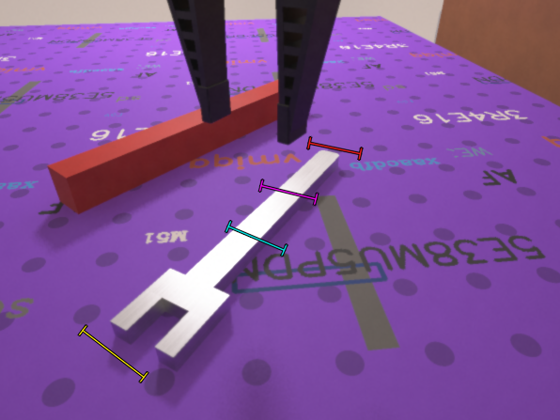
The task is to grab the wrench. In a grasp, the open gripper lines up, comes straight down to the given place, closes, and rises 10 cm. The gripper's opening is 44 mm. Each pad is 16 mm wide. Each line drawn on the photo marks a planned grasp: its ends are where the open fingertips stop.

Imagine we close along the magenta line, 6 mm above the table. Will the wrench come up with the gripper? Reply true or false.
true
